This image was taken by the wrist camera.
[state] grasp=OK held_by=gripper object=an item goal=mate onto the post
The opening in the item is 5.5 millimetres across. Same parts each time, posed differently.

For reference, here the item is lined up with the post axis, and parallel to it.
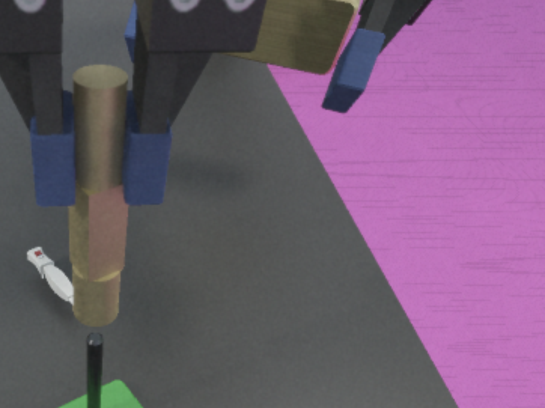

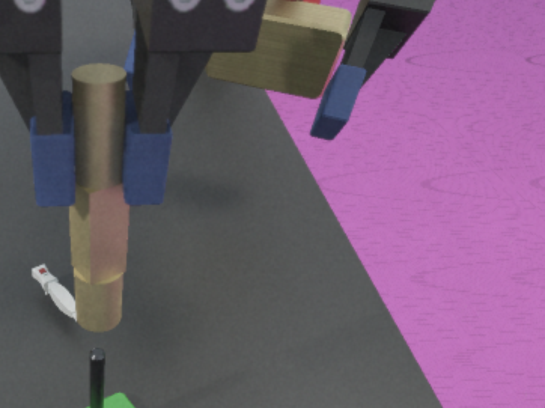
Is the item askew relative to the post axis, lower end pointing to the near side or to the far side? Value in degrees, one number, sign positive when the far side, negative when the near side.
-2
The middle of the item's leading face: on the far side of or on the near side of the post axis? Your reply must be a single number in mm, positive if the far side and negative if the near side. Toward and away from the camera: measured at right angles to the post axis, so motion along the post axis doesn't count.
-4.6
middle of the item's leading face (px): (98, 316)
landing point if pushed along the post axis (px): (97, 363)
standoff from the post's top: 21.4 mm

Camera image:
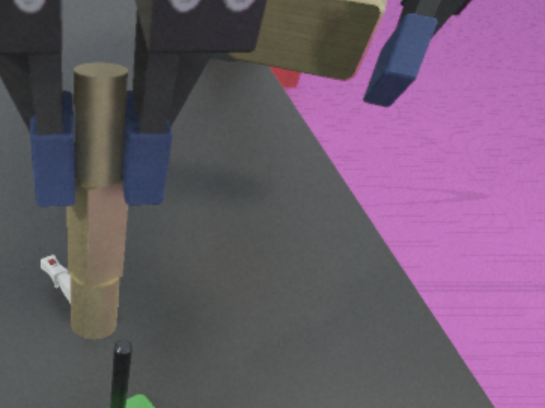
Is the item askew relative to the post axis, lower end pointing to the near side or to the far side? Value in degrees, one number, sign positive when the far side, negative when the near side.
-6
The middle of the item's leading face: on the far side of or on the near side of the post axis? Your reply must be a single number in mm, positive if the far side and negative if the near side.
3.9
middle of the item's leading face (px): (93, 324)
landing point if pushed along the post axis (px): (93, 332)
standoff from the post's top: 3.3 mm

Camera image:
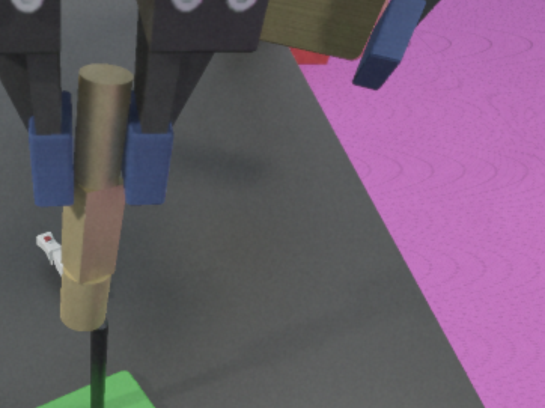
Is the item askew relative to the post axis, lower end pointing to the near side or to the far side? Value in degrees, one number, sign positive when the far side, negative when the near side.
-3
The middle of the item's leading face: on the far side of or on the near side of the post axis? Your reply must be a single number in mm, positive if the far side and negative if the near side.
-0.2
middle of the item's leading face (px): (82, 316)
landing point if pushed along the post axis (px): (82, 320)
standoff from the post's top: 2.1 mm

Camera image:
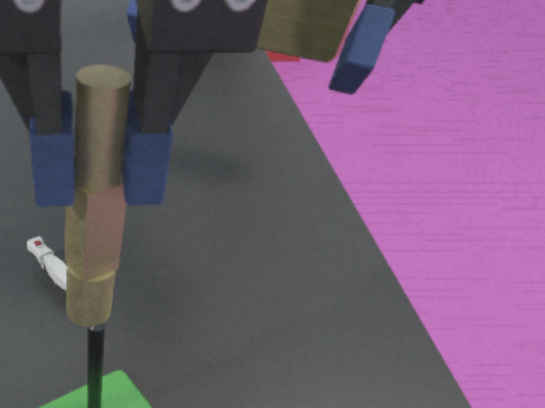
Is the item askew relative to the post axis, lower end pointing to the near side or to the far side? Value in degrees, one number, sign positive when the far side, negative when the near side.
0
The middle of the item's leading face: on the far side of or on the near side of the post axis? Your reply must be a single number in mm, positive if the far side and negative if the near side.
-0.8
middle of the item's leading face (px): (88, 310)
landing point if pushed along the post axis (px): (88, 324)
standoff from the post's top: 5.9 mm

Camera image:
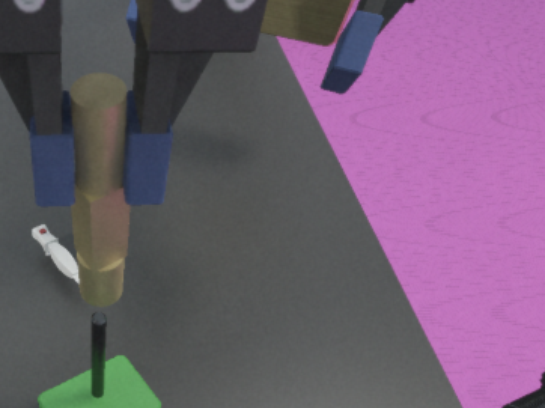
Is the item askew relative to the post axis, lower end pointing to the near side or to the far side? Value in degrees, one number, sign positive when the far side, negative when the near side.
8
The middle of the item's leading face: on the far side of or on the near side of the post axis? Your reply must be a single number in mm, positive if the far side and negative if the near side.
-1.0
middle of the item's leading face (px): (101, 289)
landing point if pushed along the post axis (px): (100, 318)
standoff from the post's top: 14.2 mm

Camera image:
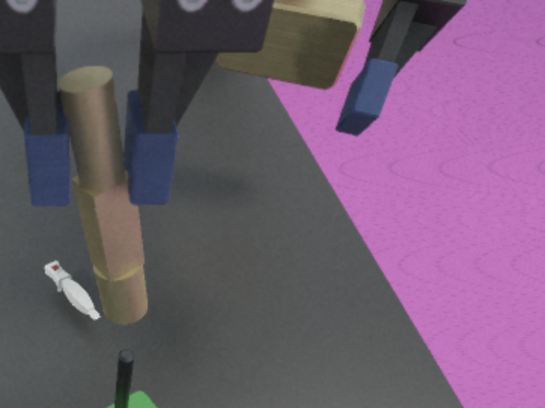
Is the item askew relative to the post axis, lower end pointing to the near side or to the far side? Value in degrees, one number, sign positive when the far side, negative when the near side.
2
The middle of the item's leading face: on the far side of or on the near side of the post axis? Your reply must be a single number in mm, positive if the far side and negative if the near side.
0.1
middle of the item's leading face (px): (125, 308)
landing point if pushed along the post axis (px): (121, 353)
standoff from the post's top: 21.0 mm

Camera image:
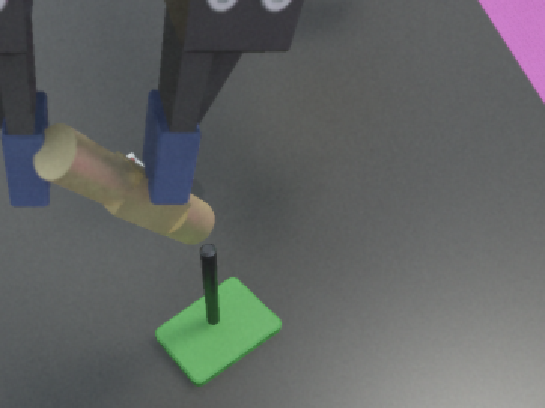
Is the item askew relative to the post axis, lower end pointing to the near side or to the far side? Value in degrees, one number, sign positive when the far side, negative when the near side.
22
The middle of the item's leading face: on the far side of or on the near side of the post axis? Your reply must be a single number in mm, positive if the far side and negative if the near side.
-0.9
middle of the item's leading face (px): (193, 222)
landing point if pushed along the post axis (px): (197, 252)
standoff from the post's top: 14.9 mm
